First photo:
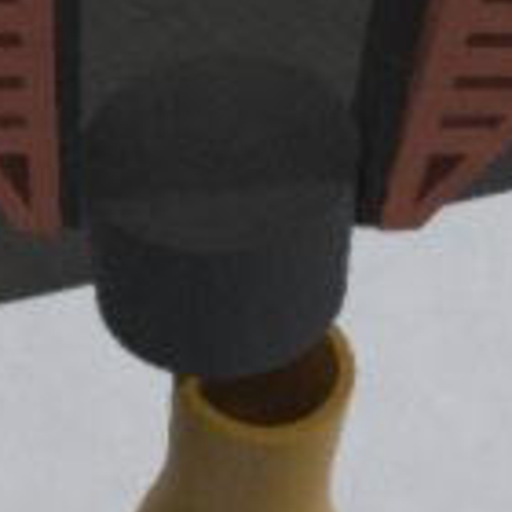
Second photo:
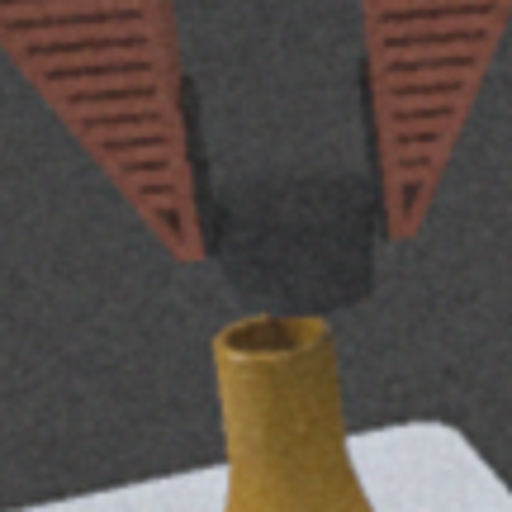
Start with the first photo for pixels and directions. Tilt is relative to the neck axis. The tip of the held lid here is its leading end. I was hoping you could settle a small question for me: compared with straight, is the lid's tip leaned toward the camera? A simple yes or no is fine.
Yes
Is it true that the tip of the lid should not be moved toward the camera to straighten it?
Yes
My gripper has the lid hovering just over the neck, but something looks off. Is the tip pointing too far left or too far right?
Too far right.
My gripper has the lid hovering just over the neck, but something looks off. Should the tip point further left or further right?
Further left.
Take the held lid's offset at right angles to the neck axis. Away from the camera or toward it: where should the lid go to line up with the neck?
Toward it
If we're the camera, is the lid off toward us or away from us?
away from us
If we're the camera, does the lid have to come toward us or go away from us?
toward us
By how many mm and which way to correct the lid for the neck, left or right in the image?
4.8 mm right
